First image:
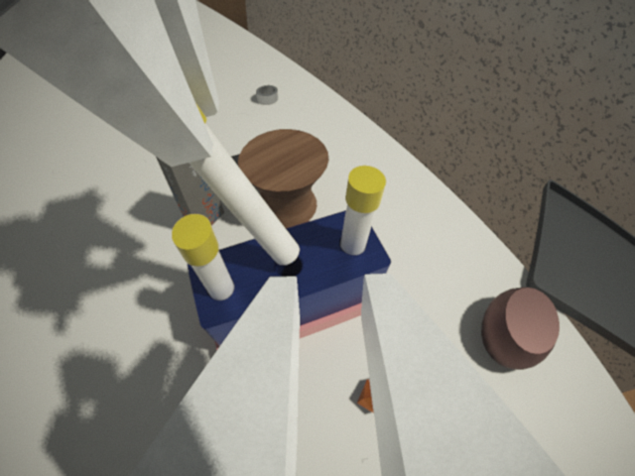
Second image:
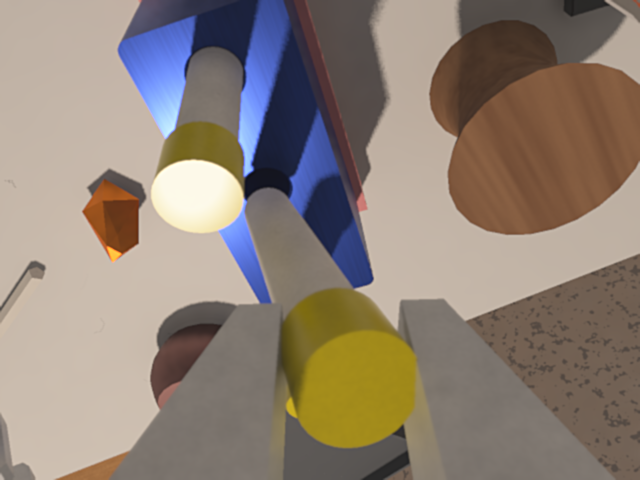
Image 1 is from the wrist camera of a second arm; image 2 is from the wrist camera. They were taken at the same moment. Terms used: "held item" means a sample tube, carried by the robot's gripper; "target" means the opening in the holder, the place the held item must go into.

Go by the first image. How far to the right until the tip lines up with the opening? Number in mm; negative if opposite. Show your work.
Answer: Tip at (287, 254), opening at (288, 264)
Gap along the axis ≈ 10.6 mm
Pushed straight in, it lands at (288, 264)
Its miss has a component of 0.1 px to the right
Scale that way ≈ 1.91 px/mm
Offset = 0.1 / 1.91 = 0.1 mm
Final answer: -0.1

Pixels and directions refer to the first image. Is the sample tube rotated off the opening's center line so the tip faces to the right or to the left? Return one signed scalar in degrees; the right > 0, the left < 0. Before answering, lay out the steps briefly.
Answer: Tip at (287, 254)
50 mm back along its center line: (231, 185)
If it were straight, that would be at (281, 187)
The difference has a component of 51.5 px to the left
At about 2.58 px/mm, that's 51.5 / 2.58 = 20.0 mm
Its tail end leans asin(20.0 / 50) = 24° that way, so its tip points to the right
Final answer: +24

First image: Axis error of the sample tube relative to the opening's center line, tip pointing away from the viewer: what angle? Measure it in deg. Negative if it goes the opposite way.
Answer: -10

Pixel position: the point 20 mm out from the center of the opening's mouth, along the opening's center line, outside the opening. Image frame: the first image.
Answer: (286, 244)

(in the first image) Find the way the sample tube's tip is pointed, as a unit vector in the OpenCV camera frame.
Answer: [0.39, 0.58, 0.72]

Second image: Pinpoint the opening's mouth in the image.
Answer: (266, 189)

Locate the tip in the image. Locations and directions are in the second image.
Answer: (267, 211)

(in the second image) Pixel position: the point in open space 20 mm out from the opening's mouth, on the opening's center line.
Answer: (267, 232)

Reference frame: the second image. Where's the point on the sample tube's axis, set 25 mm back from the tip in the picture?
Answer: (280, 235)

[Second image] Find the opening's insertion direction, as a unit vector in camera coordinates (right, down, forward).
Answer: [-0.08, -0.66, 0.74]

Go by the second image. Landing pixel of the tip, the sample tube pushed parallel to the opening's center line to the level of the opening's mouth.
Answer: (267, 189)
